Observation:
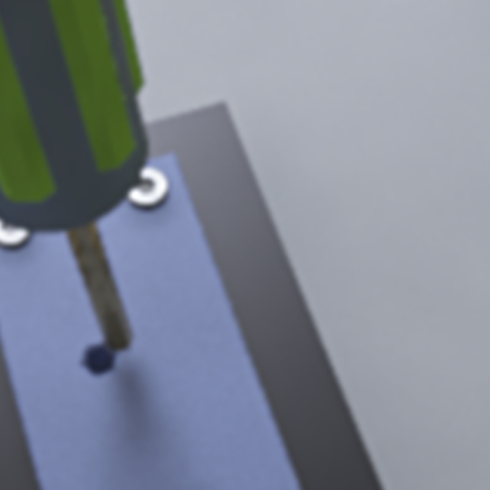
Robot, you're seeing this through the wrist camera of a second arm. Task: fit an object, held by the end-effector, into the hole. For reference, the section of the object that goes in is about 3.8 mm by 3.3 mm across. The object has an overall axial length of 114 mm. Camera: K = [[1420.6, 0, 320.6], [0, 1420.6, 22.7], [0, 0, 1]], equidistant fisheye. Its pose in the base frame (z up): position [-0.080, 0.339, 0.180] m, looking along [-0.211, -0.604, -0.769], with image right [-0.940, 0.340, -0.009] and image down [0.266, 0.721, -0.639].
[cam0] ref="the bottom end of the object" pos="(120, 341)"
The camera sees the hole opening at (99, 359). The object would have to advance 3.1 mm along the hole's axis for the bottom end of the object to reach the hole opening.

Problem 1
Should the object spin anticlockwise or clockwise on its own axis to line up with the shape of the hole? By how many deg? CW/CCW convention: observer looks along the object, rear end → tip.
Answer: Unclear from this view: somewhere between 17° clockwise and 13° anticlockwise. A closer look or another angle would help.
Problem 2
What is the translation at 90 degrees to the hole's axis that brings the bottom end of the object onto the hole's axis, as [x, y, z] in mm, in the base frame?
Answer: [3.2, 0.1, 0.0]
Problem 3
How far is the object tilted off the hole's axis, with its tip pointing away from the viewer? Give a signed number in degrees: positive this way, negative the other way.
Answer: -3
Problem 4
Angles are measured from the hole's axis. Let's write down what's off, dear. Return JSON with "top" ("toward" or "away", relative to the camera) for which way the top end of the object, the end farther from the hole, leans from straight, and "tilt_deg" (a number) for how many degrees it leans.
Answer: {"top": "away", "tilt_deg": 3}
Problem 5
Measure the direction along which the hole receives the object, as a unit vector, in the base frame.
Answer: [0.00, 0.00, -1.00]
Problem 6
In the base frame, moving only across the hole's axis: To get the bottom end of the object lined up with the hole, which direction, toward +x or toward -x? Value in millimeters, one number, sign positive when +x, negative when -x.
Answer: 3.2
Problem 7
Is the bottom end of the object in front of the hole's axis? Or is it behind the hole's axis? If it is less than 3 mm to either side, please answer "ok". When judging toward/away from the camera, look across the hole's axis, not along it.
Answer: ok
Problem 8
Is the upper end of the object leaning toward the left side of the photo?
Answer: Yes
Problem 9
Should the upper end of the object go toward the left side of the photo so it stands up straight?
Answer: No
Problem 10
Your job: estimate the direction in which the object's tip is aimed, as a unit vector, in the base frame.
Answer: [-0.03, 0.06, -1.00]
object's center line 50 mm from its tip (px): (36, 91)
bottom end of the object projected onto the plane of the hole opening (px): (123, 352)
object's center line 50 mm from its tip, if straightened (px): (56, 109)
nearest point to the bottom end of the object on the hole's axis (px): (96, 348)
